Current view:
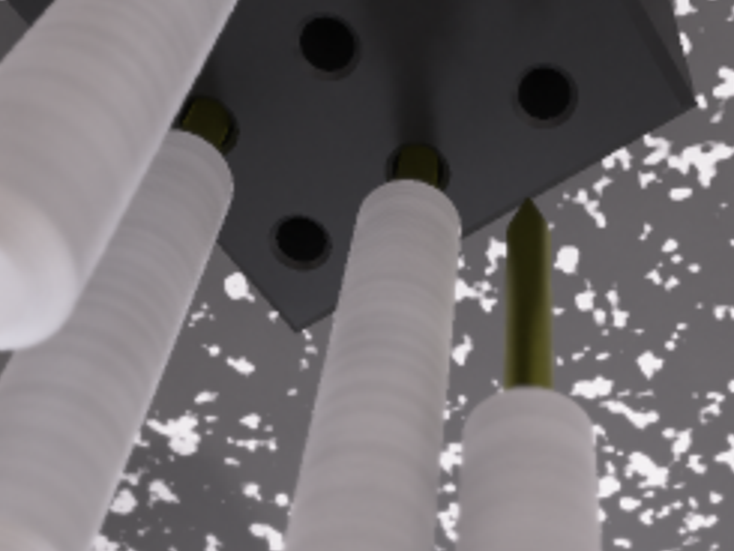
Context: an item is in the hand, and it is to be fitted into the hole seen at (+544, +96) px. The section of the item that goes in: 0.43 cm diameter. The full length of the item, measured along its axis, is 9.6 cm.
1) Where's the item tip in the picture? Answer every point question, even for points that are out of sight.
(528, 199)
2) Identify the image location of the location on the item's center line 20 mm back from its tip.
(528, 312)
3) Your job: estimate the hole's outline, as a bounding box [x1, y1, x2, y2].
[517, 70, 571, 122]
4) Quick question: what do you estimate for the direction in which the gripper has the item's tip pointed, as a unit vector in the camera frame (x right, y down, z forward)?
[0.00, -0.67, 0.74]
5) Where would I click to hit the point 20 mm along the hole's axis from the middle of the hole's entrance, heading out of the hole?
(546, 181)
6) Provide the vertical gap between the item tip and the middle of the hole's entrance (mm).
10.5
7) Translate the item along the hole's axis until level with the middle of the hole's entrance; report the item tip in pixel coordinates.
(528, 155)
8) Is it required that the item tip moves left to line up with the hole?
No
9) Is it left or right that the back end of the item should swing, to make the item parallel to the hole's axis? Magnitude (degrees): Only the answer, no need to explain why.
0.1° right
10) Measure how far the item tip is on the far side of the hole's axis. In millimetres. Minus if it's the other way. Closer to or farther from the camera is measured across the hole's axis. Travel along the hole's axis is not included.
6.5
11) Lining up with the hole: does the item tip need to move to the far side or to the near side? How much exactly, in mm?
6.5 mm to the near side
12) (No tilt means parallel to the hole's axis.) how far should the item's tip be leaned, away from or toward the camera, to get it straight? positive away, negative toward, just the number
+3.1°
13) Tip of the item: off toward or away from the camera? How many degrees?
Toward, 3.1°
